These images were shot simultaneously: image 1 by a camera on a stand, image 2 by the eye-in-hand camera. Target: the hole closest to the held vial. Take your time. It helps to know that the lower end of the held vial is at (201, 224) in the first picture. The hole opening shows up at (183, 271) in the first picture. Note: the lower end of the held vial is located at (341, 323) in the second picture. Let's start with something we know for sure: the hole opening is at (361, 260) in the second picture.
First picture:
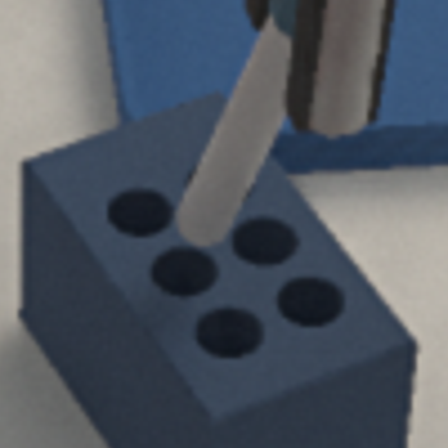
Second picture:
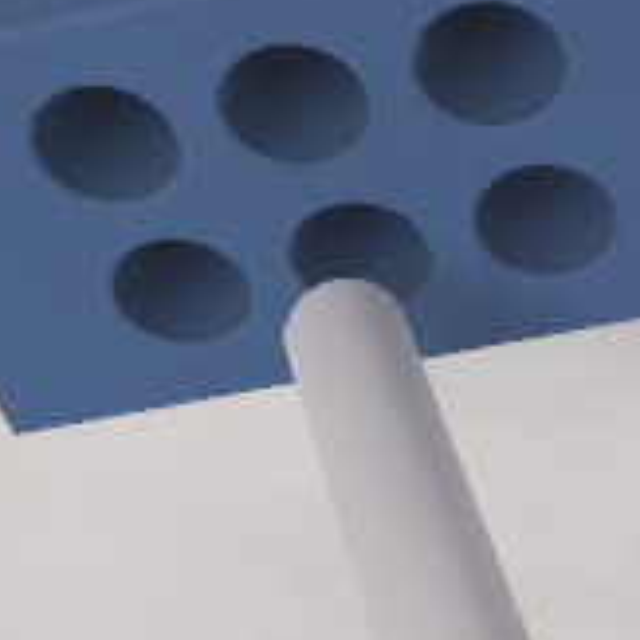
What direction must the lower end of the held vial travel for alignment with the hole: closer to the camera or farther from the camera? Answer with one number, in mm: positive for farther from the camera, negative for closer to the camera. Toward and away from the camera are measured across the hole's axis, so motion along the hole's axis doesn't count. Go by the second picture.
2
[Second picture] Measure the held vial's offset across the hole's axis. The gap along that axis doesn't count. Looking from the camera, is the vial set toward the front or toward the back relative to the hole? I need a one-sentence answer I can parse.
It is set toward the front.
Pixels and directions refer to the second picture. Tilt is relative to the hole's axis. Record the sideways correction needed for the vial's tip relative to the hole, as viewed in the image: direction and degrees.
Right, 16°
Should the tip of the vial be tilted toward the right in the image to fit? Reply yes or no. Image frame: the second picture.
yes
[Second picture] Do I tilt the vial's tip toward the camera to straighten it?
Yes.
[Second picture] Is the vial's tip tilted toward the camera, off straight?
No.
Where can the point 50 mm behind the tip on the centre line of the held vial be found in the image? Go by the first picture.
(280, 60)
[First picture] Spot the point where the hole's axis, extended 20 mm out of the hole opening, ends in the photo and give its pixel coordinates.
(188, 177)
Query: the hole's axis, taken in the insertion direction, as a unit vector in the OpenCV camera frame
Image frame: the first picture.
[-0.04, 0.75, 0.66]
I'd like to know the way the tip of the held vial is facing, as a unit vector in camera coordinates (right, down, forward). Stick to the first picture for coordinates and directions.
[-0.22, 0.52, 0.82]
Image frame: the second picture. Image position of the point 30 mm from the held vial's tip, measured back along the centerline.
(442, 617)
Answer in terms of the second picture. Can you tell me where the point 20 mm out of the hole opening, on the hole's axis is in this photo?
(326, 457)
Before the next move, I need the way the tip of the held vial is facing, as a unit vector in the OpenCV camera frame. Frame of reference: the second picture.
[-0.31, -0.49, 0.82]
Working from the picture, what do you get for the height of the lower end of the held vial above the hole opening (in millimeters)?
10 mm
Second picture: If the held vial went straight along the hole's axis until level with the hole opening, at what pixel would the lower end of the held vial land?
(357, 235)
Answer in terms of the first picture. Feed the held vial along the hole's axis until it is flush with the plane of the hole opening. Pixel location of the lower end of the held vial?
(198, 268)
